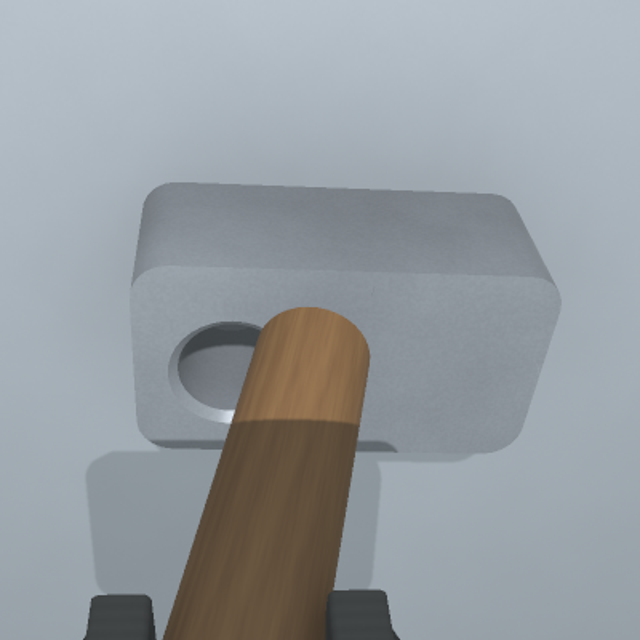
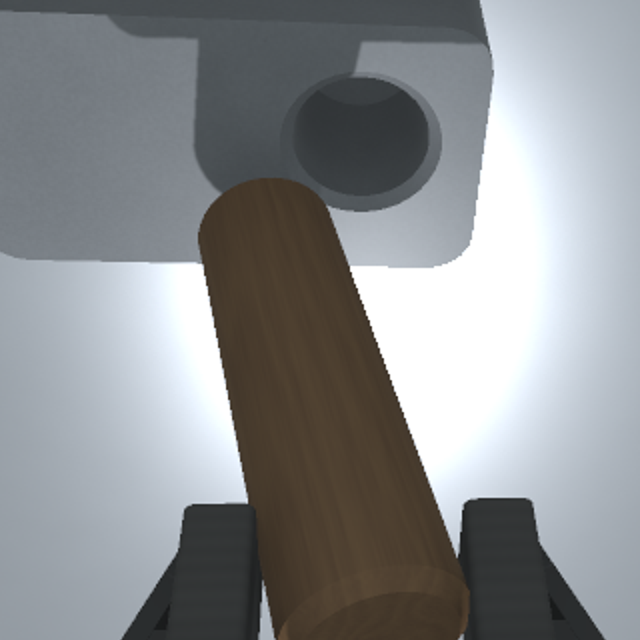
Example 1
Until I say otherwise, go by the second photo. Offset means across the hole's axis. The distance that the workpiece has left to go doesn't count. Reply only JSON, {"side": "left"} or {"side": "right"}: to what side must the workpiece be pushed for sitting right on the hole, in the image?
{"side": "right"}

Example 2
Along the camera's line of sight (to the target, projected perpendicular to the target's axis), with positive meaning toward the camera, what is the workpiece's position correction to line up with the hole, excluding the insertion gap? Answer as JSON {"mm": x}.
{"mm": 13}

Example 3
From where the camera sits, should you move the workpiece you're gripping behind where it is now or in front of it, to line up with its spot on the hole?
In front

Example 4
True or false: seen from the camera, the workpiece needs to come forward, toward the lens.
True

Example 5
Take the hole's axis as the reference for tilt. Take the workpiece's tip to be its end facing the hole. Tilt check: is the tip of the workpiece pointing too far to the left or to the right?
left

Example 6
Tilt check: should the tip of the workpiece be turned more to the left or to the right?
right

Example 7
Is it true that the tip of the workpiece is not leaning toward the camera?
Yes

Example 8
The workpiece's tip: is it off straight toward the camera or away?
Away, by 2.7°.
